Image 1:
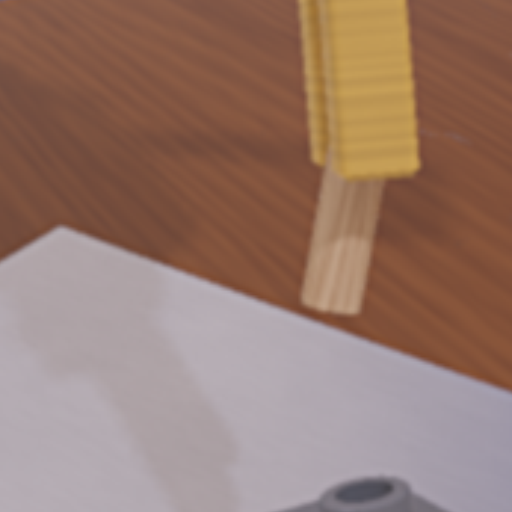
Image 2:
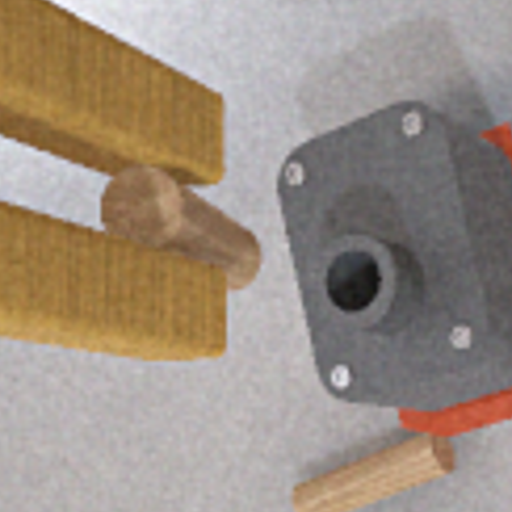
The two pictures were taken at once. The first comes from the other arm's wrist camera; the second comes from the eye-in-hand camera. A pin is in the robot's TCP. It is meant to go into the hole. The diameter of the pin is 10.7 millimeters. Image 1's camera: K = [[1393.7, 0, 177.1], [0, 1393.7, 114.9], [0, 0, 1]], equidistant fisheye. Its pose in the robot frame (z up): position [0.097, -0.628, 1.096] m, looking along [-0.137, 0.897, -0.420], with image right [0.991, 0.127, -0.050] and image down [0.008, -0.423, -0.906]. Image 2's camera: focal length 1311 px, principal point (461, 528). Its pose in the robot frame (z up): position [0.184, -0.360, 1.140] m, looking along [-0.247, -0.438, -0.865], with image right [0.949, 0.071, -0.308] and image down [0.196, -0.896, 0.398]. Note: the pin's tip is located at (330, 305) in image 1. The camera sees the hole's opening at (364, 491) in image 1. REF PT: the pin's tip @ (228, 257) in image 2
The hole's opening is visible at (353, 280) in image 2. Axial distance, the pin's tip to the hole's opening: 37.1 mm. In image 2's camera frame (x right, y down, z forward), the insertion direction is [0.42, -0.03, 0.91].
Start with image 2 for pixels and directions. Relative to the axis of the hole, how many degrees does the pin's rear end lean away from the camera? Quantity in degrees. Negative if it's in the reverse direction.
-19.1

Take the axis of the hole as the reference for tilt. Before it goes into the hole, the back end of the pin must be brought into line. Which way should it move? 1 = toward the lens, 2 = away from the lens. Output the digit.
2

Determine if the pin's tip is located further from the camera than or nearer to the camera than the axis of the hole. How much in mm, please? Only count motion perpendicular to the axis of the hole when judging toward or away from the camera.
Further, 0.5 mm
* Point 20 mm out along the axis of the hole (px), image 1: (348, 392)
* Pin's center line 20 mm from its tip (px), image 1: (350, 198)
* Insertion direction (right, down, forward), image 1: [0.17, 0.98, 0.06]
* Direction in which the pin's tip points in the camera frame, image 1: [-0.17, 0.98, 0.06]
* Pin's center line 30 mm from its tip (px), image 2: (166, 222)
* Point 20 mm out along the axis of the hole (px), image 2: (293, 264)
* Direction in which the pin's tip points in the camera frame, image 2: [0.10, -0.05, 0.99]
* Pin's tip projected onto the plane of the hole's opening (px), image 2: (348, 289)
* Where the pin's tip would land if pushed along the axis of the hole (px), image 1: (360, 495)
